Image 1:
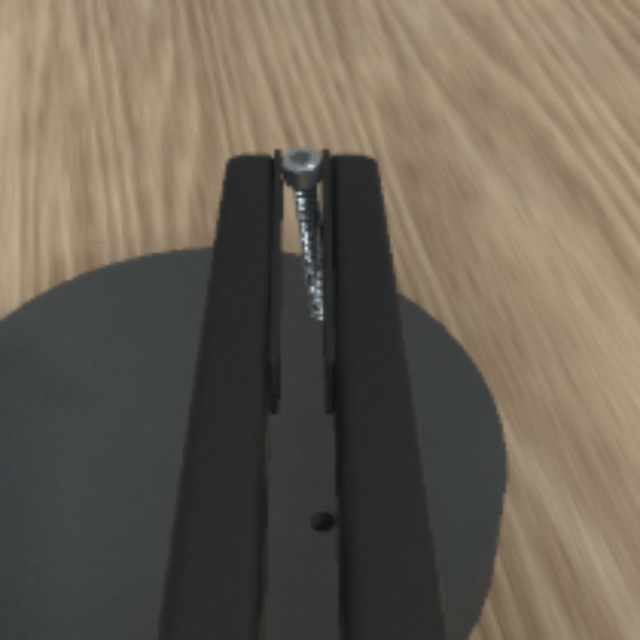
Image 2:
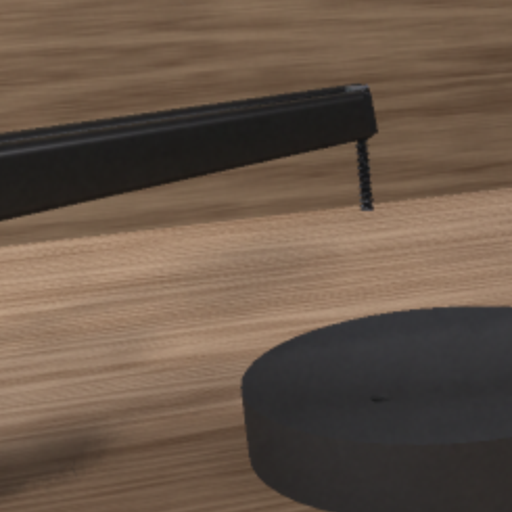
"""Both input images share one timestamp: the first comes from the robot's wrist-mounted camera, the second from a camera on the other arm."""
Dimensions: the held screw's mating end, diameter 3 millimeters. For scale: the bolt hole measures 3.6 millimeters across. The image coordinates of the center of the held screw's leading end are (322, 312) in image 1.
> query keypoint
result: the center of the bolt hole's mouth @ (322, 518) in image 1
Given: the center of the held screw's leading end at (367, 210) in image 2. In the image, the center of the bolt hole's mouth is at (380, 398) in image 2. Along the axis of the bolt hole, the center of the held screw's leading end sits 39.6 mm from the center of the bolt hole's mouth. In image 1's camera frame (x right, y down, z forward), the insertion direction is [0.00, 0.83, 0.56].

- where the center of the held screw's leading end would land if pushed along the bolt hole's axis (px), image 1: (319, 517)
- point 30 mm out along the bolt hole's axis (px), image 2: (369, 258)
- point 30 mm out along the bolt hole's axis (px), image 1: (325, 369)
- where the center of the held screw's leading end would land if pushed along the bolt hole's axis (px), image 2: (381, 397)
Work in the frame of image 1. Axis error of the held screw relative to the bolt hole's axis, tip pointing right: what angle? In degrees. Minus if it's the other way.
+7
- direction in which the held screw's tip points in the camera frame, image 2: [0.07, 0.97, 0.24]
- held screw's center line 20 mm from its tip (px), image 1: (304, 186)
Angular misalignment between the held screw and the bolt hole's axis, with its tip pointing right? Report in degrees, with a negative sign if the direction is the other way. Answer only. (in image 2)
0
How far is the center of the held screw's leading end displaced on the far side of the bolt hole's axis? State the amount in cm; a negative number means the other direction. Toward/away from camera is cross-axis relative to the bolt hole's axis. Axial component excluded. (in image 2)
+0.04
